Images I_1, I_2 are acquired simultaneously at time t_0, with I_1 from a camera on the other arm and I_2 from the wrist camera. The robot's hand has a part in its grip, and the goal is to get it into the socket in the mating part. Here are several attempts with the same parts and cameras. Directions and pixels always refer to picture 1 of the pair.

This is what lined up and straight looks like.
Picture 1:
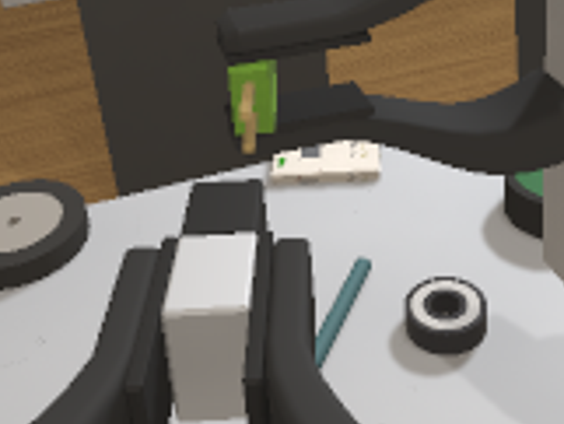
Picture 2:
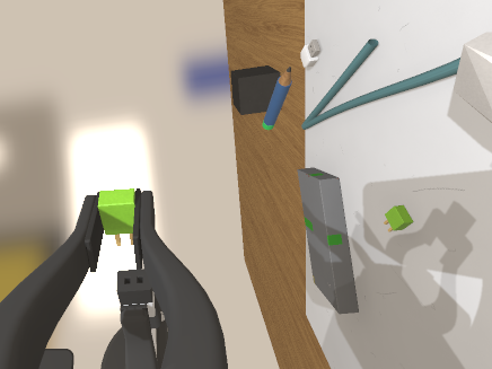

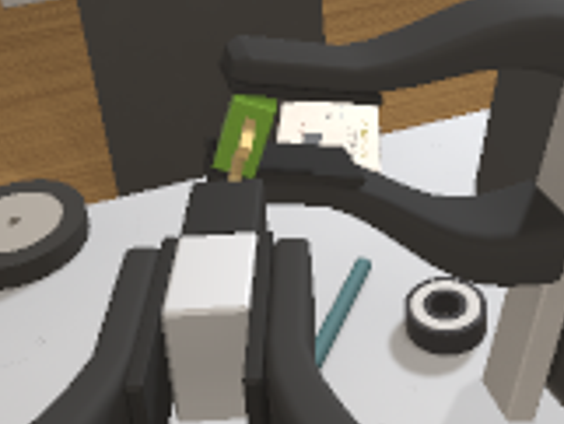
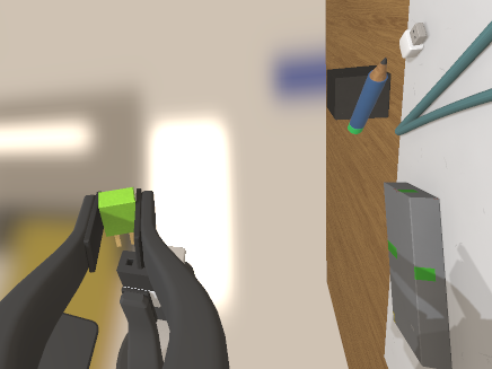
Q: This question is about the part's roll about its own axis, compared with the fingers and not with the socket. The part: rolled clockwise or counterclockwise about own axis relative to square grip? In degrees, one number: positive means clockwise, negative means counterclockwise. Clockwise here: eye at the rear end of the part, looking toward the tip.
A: -7
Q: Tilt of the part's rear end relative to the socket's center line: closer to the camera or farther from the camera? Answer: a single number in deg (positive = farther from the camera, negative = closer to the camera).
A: 5
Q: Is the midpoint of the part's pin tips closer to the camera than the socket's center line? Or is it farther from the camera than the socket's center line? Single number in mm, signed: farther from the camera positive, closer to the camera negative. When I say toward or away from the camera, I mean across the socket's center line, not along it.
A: -1.4
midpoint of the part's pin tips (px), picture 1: (238, 169)
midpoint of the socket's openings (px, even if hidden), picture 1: (232, 230)
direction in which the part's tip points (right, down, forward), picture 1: [0.02, 0.27, -0.96]
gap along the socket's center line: 12.0 mm

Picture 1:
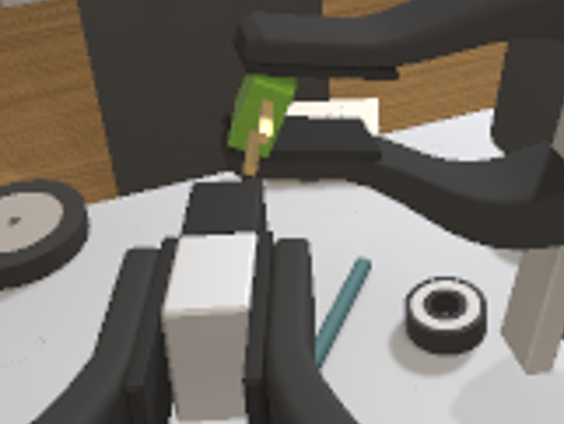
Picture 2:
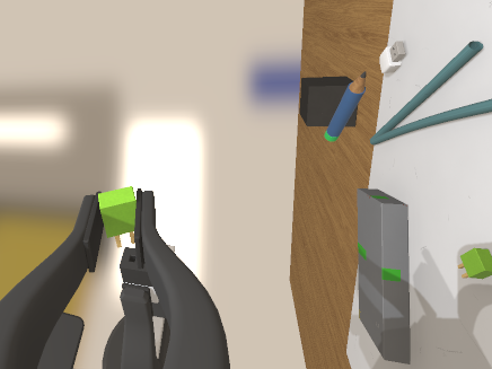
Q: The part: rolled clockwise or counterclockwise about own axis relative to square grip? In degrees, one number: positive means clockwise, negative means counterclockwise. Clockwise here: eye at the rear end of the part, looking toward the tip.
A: -12
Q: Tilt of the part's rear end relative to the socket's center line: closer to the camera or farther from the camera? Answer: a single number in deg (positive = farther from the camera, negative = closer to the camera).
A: 0
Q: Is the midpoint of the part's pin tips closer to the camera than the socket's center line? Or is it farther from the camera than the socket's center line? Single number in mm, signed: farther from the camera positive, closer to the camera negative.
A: -3.2
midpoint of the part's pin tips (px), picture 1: (256, 154)
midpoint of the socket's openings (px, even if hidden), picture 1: (232, 230)
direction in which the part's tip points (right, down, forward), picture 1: [0.02, 0.35, -0.94]
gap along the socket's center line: 13.4 mm

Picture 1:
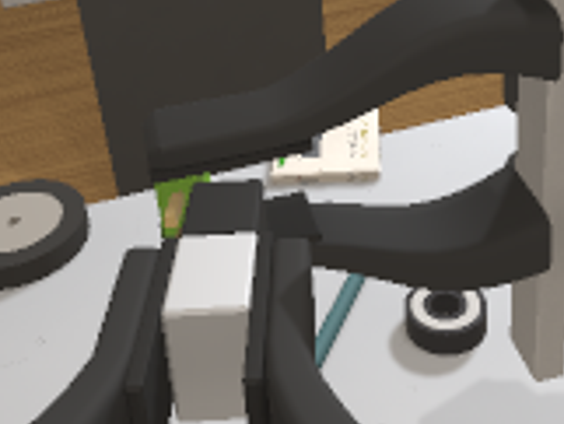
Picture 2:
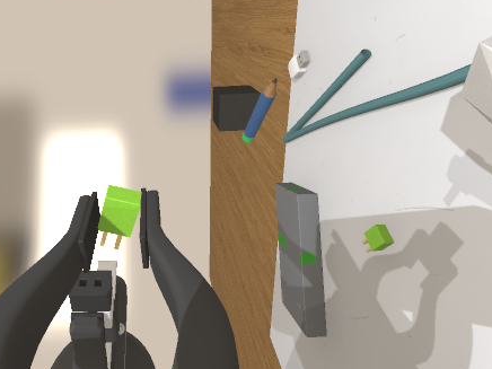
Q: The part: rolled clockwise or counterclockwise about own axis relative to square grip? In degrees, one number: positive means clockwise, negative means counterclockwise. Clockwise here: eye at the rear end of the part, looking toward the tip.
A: 4
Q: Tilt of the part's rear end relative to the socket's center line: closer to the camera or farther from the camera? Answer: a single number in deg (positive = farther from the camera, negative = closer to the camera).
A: 13
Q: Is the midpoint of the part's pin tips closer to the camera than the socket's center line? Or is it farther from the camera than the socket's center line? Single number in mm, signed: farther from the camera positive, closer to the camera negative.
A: 7.9
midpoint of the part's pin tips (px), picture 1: (173, 240)
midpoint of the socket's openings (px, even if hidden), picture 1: (232, 230)
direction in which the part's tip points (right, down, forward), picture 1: [0.06, 0.14, -0.99]
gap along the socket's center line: 7.3 mm

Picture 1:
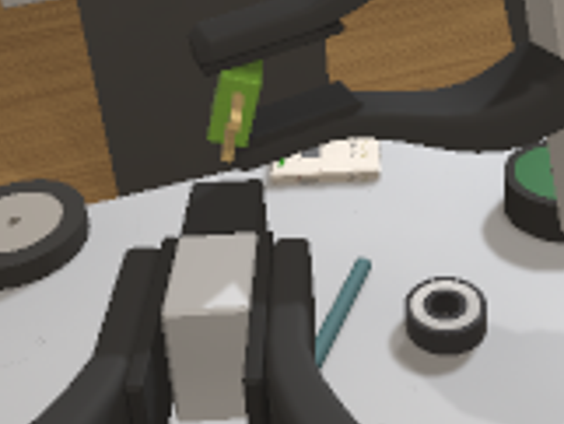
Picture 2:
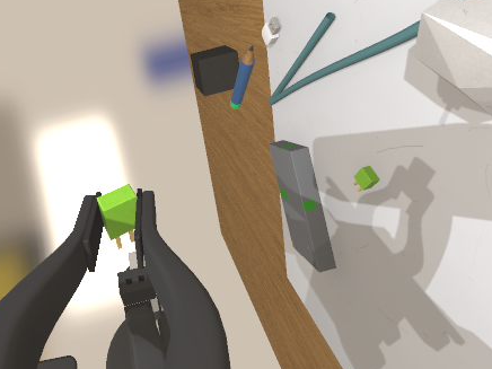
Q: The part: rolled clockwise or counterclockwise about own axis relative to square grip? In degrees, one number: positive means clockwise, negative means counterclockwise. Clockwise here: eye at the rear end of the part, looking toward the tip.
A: -26
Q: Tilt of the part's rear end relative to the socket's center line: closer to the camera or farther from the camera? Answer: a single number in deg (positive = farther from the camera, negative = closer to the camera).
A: 2
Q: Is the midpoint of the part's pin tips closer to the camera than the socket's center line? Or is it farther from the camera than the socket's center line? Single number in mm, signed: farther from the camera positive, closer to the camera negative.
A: 0.6
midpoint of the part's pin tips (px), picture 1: (231, 141)
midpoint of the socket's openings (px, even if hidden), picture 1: (232, 230)
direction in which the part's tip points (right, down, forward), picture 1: [0.06, 0.32, -0.95]
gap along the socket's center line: 23.0 mm
